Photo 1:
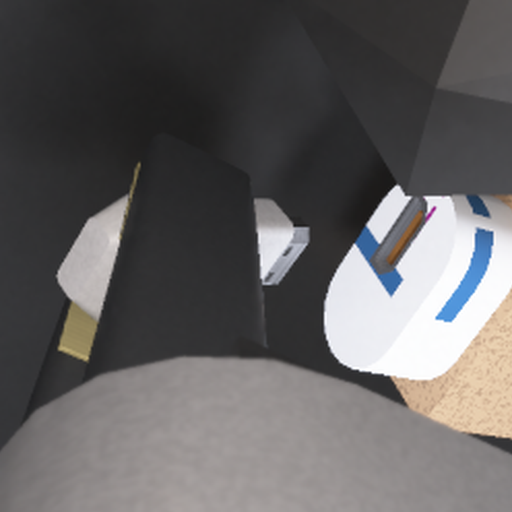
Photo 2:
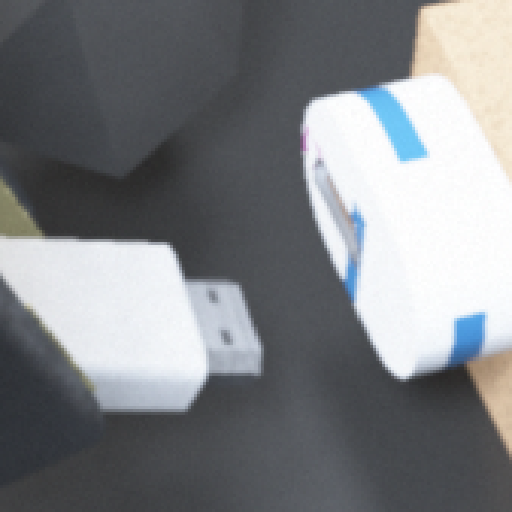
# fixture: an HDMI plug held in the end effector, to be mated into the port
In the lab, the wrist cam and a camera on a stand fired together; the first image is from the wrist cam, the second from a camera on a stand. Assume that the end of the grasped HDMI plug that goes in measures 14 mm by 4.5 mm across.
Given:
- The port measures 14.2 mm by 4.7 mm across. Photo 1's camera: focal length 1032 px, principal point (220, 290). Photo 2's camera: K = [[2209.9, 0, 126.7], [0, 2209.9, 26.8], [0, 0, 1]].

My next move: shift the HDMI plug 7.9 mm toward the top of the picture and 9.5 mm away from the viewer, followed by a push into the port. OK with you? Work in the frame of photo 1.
Not yet. That move goes the wrong way. Swing the HDMI plug's back end 8° toward the top of the picture and 19° away from the viewer, pivoting on its tip. Roll it 3° anticlockwise, as seen from its back end. Move the HDMI plug 7.9 mm toward the top of the picture and 9.5 mm toward the viewer. Then slide it straight in.
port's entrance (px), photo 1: (400, 236)
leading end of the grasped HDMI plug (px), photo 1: (286, 254)
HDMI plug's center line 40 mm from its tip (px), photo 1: (117, 258)
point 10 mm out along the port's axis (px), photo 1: (356, 225)
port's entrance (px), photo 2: (337, 206)
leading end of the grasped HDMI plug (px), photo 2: (243, 328)
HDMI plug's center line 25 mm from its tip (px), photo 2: (54, 323)
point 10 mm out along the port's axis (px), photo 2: (261, 224)
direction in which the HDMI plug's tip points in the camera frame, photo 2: [0.91, 0.08, 0.42]
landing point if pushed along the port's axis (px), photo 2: (367, 298)
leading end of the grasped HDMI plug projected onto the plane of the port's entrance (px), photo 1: (357, 271)

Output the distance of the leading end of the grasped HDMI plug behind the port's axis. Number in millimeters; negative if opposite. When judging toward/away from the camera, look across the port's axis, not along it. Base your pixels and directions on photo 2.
-3.4

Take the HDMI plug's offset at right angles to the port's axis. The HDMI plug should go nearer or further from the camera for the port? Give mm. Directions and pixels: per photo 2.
Further, 3.4 mm.
